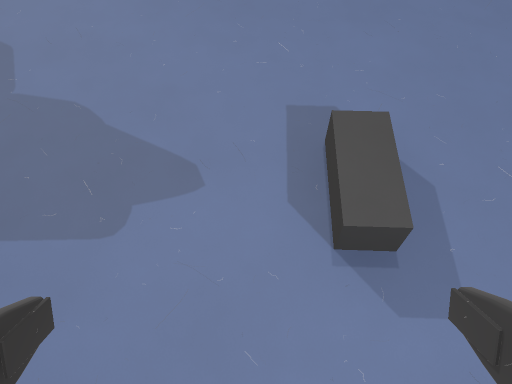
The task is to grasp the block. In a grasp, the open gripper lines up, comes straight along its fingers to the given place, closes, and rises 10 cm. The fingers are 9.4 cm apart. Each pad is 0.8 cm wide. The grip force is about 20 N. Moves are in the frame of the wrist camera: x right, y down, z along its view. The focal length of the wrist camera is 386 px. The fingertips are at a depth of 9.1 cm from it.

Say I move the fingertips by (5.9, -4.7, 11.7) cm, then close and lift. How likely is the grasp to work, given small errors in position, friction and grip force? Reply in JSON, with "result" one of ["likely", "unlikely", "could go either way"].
{"result": "likely"}
